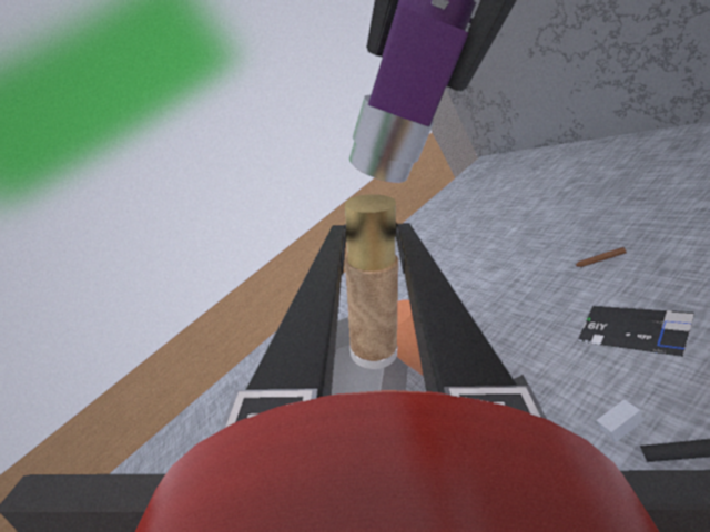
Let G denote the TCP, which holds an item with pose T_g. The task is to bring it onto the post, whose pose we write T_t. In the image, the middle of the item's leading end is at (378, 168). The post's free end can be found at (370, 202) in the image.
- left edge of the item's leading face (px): (348, 158)
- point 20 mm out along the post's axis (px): (369, 156)
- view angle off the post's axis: 70°
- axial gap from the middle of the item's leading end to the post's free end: 8.3 mm
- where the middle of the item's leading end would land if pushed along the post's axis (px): (378, 184)
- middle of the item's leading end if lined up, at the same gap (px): (369, 184)
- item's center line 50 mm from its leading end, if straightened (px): (376, 48)
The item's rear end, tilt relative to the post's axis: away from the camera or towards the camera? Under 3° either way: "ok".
towards
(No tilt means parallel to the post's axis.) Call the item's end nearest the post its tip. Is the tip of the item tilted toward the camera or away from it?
away
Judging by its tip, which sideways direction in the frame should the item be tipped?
Right
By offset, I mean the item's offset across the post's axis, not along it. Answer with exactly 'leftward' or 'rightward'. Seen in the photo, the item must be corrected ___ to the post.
leftward
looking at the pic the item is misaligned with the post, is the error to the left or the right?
to the right
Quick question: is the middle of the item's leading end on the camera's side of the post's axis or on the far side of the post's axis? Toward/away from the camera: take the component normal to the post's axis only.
far side
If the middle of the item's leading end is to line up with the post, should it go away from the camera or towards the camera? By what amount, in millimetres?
towards, 25.4 mm
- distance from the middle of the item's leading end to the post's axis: 25.7 mm
